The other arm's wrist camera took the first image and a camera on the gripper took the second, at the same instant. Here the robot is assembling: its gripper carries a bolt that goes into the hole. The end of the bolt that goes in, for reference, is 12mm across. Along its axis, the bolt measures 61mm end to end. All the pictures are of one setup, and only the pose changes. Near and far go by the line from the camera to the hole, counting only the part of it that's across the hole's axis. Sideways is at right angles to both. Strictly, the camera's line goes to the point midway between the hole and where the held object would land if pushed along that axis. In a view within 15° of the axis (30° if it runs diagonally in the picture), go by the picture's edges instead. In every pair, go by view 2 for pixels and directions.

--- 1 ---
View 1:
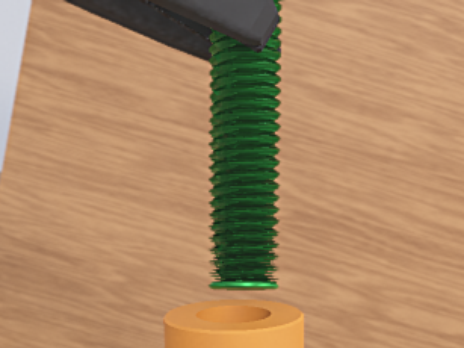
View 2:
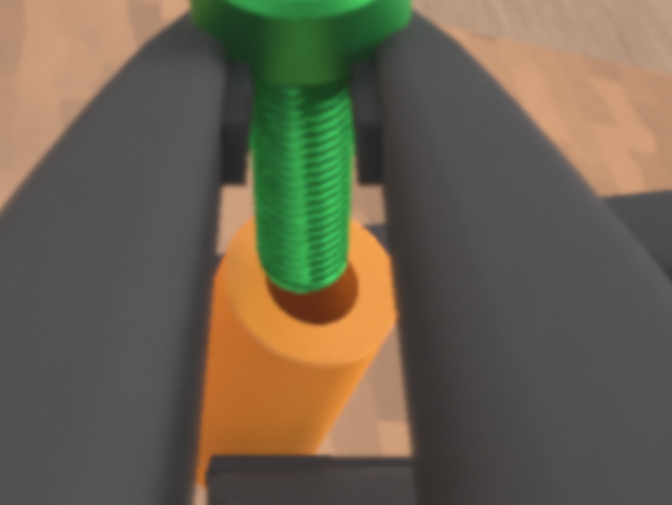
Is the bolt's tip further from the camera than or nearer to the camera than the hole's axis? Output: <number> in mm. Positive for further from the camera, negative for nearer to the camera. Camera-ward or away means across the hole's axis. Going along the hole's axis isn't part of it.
+0.6
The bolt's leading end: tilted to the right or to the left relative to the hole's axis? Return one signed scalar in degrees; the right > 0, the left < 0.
+13
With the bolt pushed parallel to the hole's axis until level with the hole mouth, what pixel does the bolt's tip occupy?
[295, 267]

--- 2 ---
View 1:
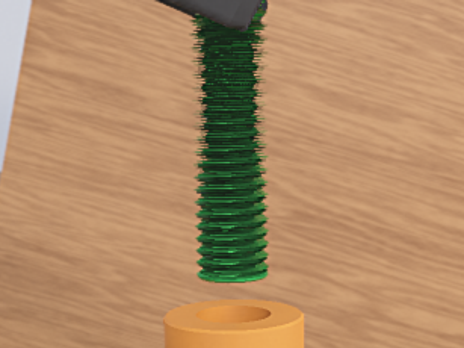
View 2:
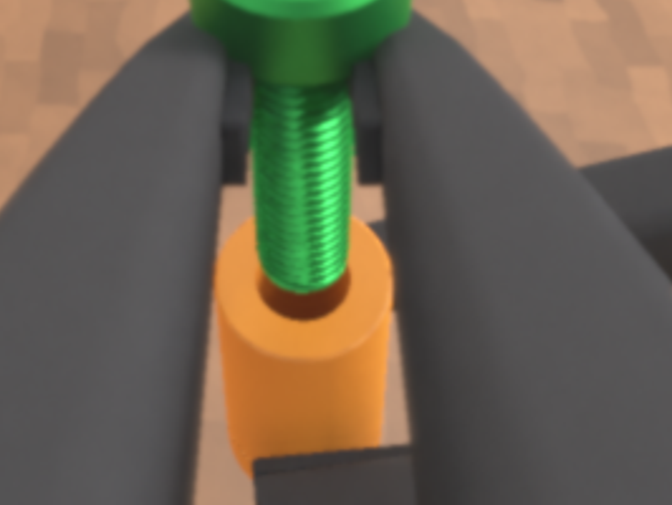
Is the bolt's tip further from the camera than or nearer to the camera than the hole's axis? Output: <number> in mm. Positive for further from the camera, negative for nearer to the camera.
0.0
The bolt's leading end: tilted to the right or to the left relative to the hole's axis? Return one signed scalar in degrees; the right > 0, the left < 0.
0
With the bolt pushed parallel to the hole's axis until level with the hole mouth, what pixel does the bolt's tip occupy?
[303, 277]
